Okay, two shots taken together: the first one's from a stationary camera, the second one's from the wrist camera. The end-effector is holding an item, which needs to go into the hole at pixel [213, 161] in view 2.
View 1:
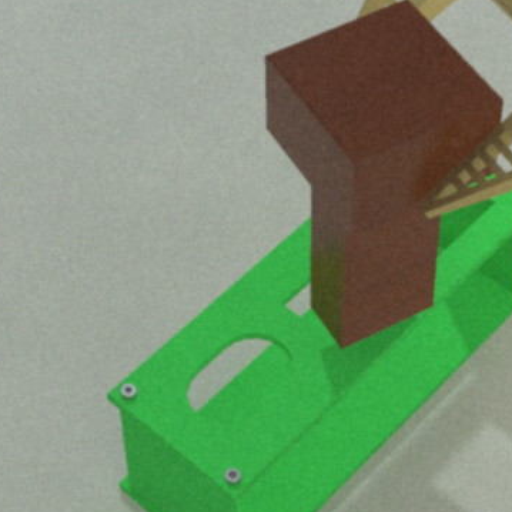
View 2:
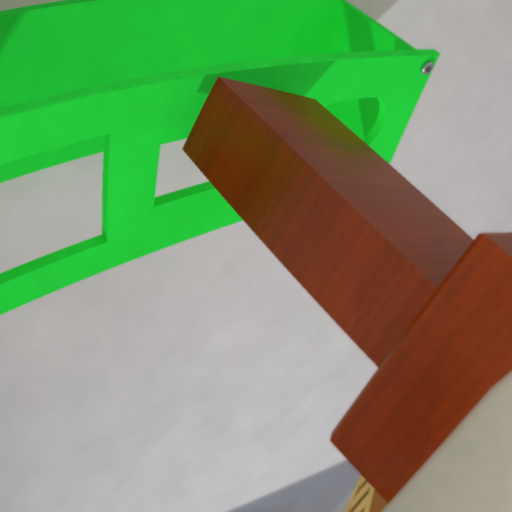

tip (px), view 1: [371, 306]
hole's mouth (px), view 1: [338, 287]
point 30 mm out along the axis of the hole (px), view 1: [339, 234]
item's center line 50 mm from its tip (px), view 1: [375, 214]
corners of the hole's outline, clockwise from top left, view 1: [281, 302], [349, 241], [394, 272], [326, 335]
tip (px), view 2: [252, 121]
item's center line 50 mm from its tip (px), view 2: [367, 234]
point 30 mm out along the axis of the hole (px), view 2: [268, 222]
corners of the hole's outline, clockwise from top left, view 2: [160, 144], [272, 120], [257, 176], [154, 206]
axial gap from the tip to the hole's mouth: 8.8 mm
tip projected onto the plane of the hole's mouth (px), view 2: [236, 105]
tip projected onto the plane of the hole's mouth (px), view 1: [370, 321]
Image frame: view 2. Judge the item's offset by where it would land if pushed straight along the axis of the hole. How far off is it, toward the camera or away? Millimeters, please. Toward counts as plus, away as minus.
+10.8 mm
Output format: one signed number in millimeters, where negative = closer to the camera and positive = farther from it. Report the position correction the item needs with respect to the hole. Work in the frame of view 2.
10.8
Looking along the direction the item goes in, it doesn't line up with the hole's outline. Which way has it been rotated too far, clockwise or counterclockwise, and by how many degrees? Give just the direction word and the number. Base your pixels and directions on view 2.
clockwise 19
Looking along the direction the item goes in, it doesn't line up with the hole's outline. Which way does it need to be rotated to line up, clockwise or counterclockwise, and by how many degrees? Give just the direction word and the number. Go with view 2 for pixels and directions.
counterclockwise 19
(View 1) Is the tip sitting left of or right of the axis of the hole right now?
right
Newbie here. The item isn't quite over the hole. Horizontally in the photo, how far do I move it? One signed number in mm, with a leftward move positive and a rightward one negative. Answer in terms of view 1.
+12.2 mm
